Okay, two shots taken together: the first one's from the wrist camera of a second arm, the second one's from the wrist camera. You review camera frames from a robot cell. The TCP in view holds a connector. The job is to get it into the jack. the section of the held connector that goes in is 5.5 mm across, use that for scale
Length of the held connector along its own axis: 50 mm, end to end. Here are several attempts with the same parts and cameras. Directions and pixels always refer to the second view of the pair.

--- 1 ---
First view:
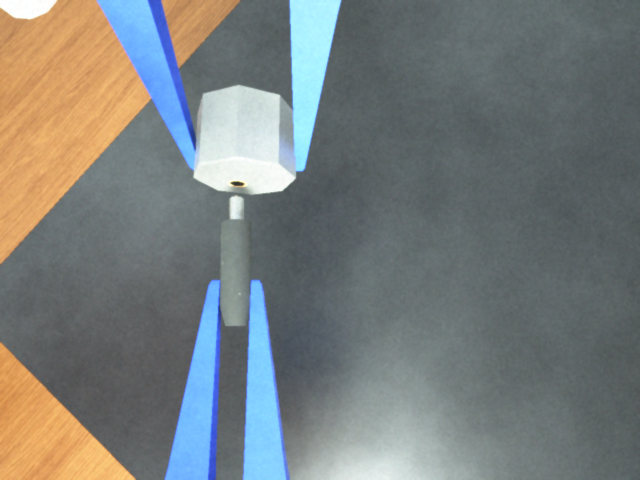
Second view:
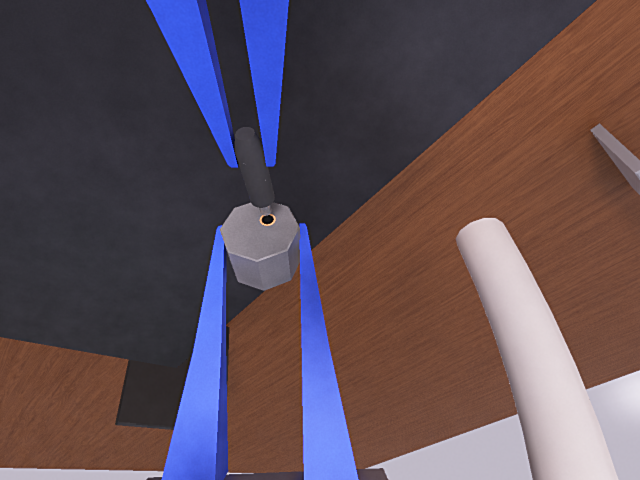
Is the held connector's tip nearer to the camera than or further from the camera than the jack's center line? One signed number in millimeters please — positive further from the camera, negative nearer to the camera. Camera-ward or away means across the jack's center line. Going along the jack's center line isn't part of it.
-0.2
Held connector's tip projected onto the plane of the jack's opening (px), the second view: (267,219)

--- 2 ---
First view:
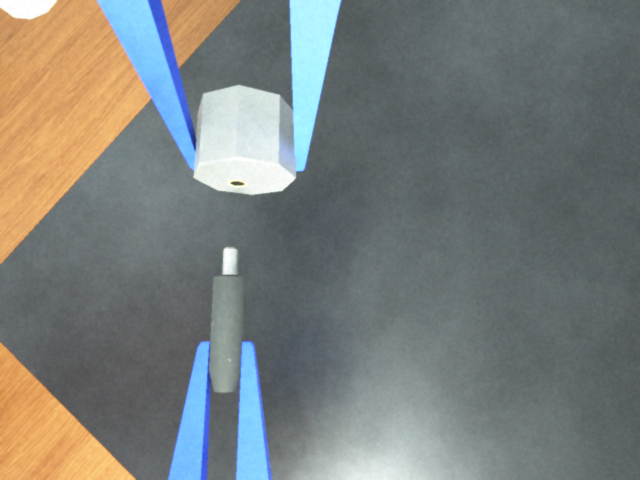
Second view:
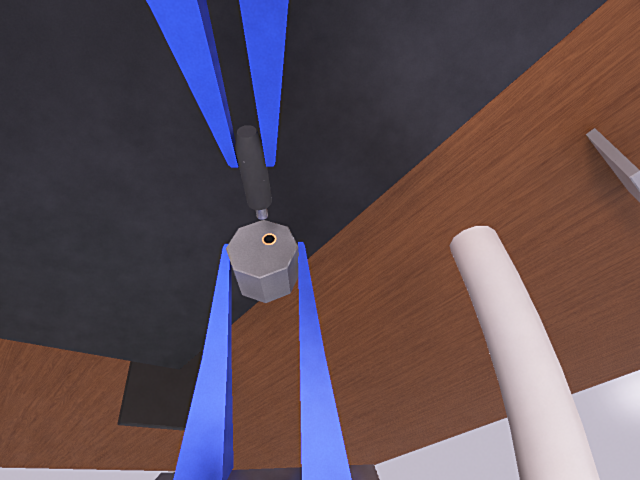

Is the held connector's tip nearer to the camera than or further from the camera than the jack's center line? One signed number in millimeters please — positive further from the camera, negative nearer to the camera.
-6.8
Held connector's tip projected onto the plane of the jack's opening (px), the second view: (268,249)

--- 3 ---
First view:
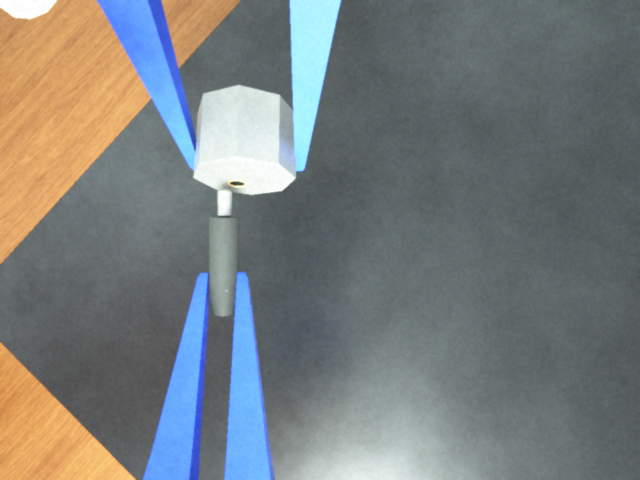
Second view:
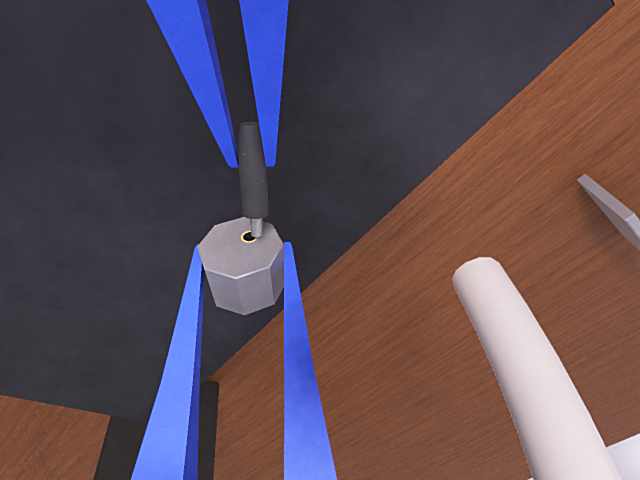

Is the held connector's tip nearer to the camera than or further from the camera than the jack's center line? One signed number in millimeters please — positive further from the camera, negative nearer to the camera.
-3.8
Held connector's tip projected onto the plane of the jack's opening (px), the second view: (258,241)

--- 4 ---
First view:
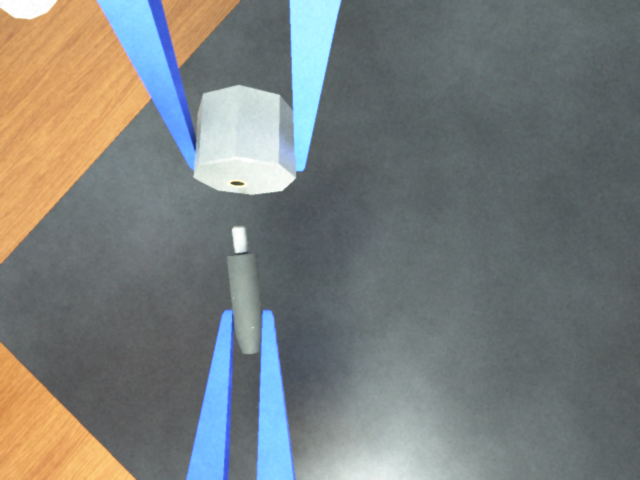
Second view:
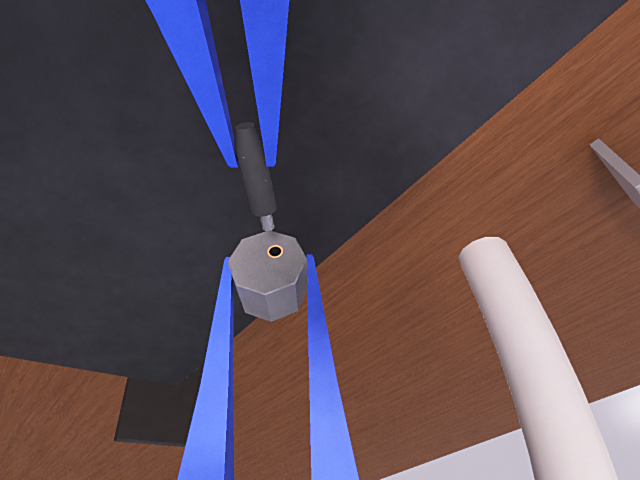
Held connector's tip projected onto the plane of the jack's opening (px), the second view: (272,251)

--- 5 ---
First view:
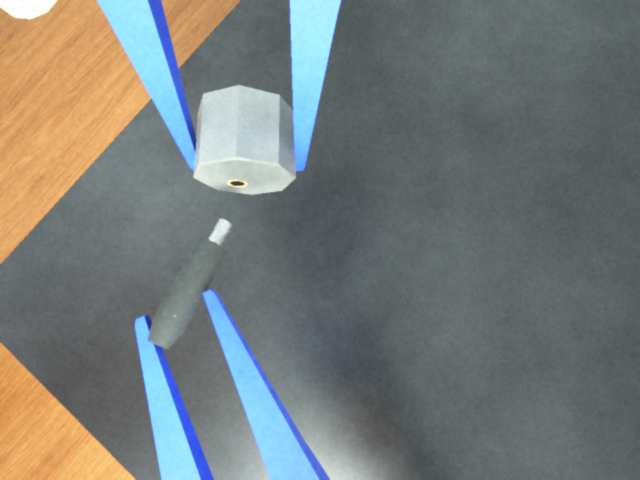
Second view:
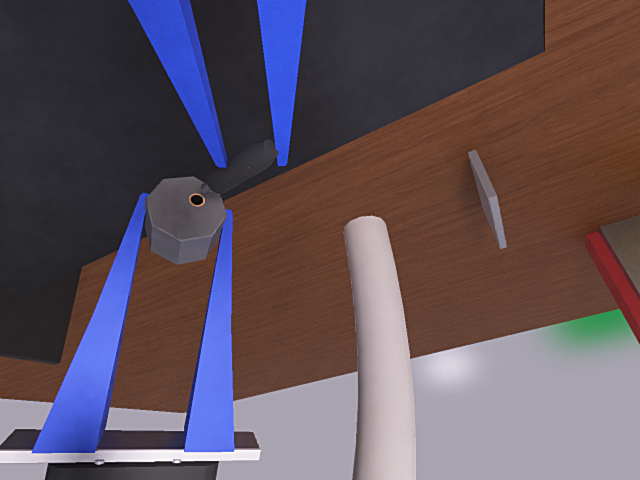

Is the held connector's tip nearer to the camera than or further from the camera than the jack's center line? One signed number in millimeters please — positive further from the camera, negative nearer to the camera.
-4.1
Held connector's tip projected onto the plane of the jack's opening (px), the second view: (200,207)
